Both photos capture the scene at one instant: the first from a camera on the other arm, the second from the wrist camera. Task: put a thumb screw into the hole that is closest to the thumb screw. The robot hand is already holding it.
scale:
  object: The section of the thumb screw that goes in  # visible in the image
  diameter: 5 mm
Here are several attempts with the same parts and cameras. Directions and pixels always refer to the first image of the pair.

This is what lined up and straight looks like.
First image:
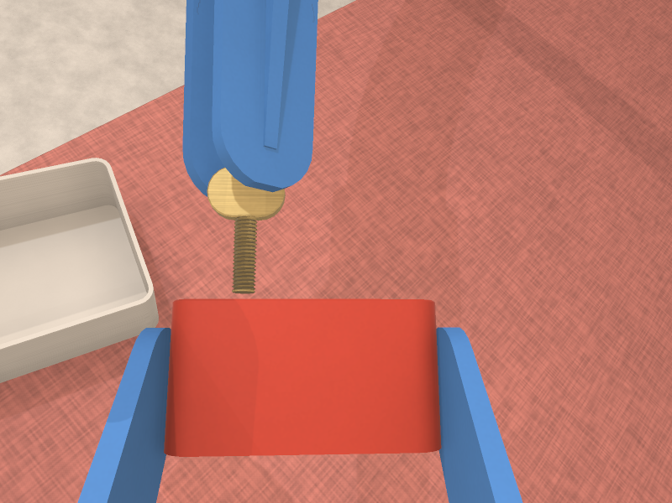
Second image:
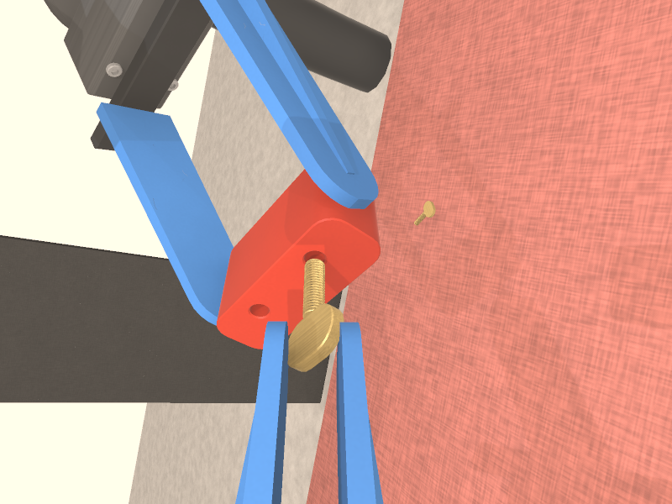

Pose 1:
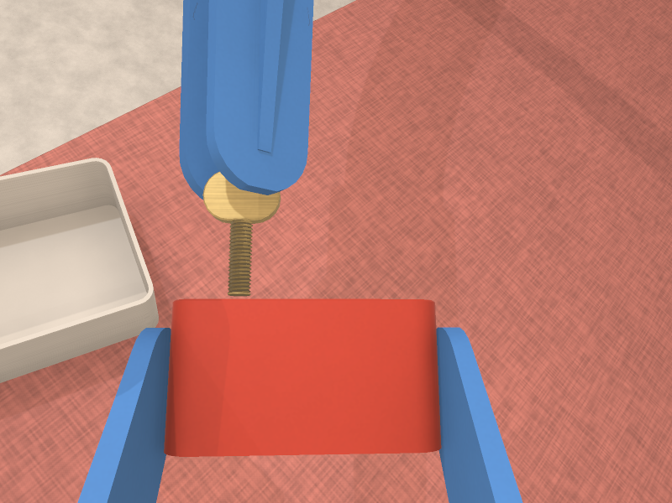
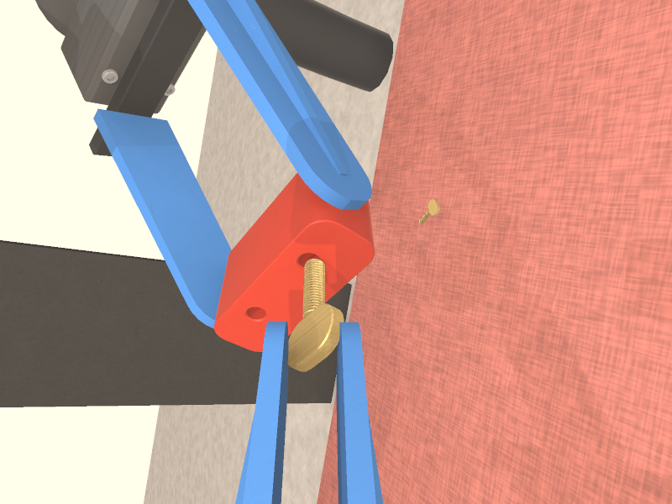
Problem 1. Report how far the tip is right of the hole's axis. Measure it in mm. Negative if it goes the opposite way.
-0.9
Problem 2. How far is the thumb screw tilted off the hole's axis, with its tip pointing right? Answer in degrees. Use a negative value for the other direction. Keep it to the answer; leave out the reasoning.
0
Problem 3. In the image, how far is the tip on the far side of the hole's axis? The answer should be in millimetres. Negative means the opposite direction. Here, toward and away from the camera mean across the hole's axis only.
+1.1
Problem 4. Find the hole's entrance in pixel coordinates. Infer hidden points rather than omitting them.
(243, 301)
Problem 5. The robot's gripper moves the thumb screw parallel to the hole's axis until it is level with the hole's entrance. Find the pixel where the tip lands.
(238, 302)
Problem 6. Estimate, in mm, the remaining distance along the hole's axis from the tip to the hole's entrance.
1.5 mm

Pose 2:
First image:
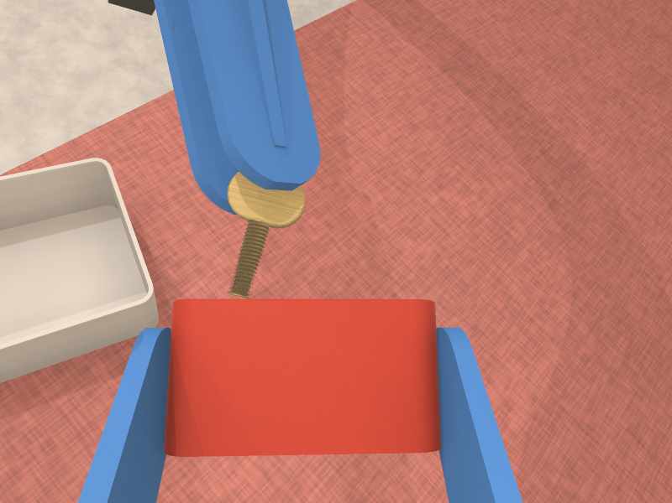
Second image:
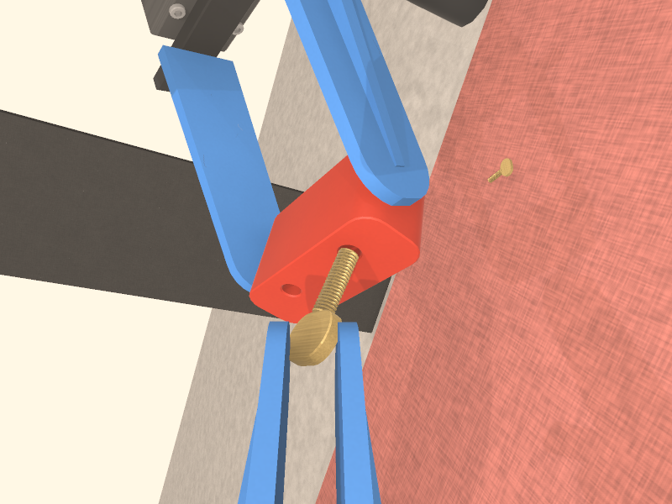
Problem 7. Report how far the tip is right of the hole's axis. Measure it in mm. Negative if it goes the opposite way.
-1.1
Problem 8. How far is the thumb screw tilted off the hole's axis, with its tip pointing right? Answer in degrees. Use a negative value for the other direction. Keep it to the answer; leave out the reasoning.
-14
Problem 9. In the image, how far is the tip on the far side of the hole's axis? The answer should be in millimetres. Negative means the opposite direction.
-0.6
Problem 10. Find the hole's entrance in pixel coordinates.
(243, 301)
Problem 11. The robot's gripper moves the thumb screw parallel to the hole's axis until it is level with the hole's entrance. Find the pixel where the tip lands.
(238, 301)
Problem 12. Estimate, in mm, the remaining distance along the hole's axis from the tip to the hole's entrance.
1.1 mm
